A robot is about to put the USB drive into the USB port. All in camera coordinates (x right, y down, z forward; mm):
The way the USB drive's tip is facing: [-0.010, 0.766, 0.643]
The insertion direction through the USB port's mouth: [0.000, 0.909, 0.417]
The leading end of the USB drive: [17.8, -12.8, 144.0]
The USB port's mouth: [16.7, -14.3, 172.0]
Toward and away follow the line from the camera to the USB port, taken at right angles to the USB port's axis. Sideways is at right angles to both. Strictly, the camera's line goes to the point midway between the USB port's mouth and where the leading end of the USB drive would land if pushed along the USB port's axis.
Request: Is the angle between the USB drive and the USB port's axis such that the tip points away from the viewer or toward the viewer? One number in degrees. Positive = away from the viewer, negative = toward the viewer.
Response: 15

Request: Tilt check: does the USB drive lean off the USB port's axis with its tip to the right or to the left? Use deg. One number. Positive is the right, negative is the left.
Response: -2

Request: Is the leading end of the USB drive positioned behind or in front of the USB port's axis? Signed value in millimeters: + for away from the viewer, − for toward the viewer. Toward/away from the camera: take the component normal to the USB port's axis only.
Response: -25.7

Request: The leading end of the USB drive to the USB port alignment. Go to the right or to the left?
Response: Left
